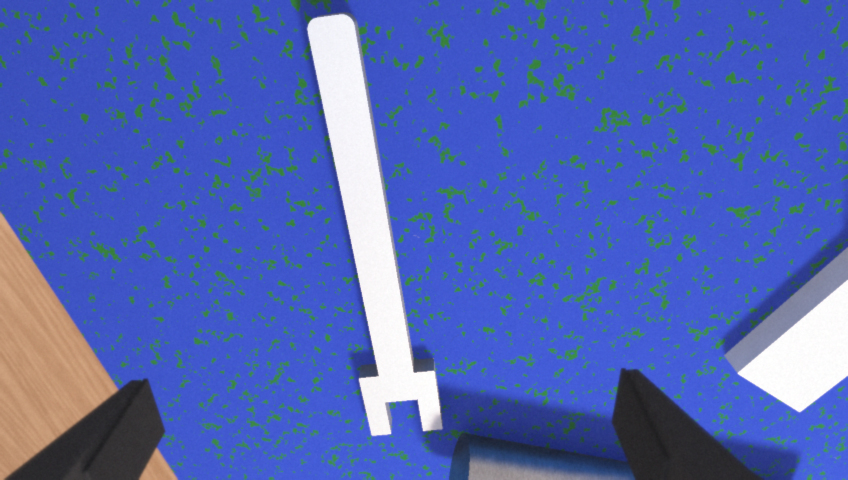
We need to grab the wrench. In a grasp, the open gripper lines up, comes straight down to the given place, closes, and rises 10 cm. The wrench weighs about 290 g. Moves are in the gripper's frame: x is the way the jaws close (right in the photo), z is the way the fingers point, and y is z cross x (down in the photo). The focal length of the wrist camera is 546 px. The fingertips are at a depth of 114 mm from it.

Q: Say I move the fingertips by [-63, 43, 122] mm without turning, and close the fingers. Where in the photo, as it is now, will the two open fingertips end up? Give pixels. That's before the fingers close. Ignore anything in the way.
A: [160, 283] and [375, 278]

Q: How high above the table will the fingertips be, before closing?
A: 6 mm

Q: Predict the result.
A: A finger hits the wrench on the way in.
